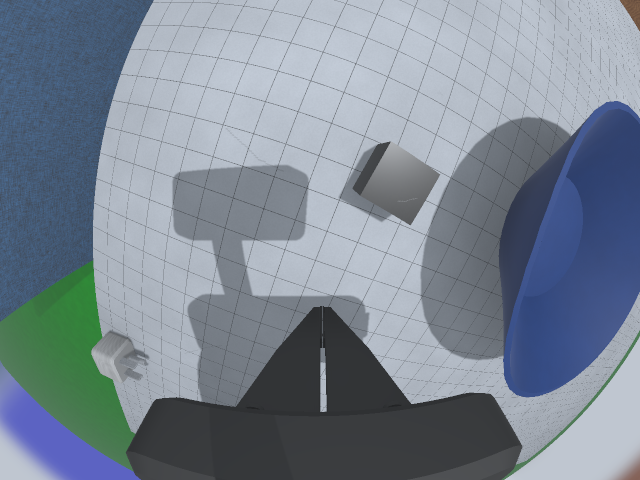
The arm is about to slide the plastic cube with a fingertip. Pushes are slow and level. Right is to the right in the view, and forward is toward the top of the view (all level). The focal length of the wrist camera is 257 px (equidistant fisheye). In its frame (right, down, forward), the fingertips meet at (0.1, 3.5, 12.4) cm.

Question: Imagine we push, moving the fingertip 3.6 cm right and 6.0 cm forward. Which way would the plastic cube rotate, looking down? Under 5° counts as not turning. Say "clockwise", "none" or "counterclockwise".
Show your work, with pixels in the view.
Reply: The push goes from (322, 310) to (405, 187).
In the view, it goes mostly up.
The center of mass is at (393, 181).
The push's line passes right of the center of mass.
Pushing up, right of the center of mass, turns it counterclockwise.
Answer: counterclockwise
